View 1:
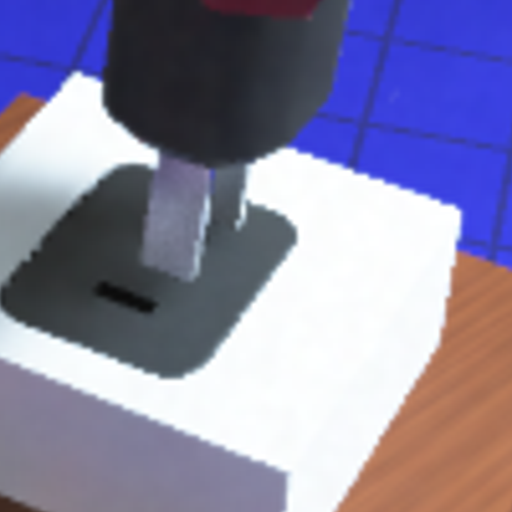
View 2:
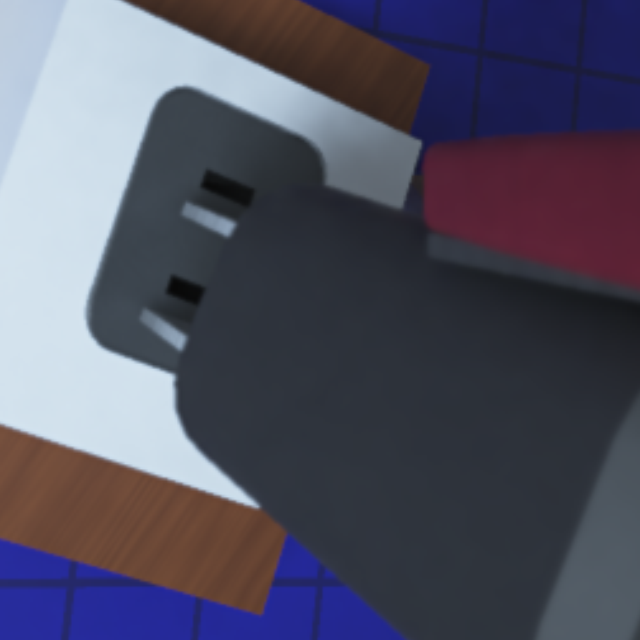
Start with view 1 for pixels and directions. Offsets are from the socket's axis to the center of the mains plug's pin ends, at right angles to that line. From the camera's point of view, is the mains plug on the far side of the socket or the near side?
The far side
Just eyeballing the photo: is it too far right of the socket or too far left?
It's too far right.
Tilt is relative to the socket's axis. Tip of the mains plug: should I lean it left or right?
Right.
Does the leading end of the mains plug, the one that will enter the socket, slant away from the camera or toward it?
toward
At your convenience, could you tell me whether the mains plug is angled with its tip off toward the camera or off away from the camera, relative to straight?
Toward
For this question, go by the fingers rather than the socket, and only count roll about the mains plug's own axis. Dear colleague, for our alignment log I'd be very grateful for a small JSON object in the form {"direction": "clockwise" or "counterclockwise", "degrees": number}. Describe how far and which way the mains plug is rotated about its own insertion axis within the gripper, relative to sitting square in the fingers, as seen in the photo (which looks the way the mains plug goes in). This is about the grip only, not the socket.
{"direction": "clockwise", "degrees": 21}
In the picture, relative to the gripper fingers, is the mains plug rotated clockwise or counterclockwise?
It's rotated clockwise.
